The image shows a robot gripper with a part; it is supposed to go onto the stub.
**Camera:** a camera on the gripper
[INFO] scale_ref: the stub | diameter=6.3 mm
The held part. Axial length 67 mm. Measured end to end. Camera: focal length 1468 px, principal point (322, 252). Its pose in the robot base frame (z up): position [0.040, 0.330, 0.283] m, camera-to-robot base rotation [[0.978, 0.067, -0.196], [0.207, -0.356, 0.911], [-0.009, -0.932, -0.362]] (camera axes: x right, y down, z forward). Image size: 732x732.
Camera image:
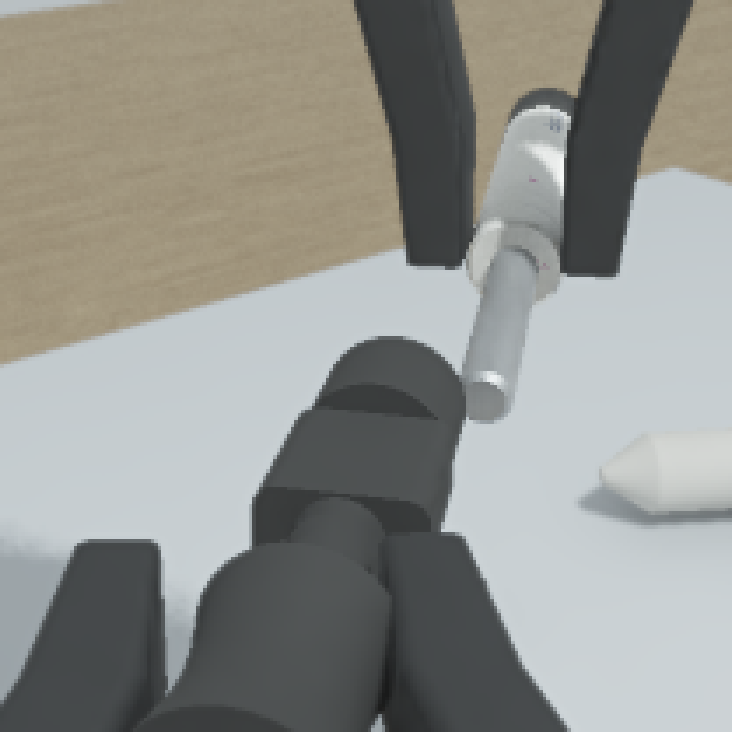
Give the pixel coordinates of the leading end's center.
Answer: (395, 401)

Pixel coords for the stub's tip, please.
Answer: (483, 400)

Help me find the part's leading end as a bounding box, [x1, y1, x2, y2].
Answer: [325, 334, 466, 467]

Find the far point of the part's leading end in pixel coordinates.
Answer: (377, 463)

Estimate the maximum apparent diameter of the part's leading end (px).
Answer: 144

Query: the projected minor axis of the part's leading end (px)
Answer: 129

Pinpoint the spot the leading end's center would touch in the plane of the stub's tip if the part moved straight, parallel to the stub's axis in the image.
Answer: (396, 398)

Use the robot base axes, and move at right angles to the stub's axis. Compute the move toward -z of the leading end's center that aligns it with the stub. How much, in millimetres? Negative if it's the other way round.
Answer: -0.7

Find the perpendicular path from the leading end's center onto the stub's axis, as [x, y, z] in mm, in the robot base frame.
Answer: [9.3, 0.0, 0.7]

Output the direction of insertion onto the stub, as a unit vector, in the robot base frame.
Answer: [0.00, 1.00, 0.02]

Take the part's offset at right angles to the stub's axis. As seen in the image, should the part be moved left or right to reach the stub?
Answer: Right

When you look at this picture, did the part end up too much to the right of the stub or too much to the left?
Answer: left

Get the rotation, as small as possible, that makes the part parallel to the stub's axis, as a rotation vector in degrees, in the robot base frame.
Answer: [4, 0, 0]

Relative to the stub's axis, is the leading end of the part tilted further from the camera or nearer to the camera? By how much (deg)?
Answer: 4.2° further

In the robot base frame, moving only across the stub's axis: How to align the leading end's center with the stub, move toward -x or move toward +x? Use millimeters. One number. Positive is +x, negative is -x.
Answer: 9.3

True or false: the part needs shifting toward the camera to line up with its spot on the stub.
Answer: True

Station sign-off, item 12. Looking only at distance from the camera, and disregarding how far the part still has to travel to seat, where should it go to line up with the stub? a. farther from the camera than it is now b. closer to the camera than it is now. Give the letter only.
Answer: b
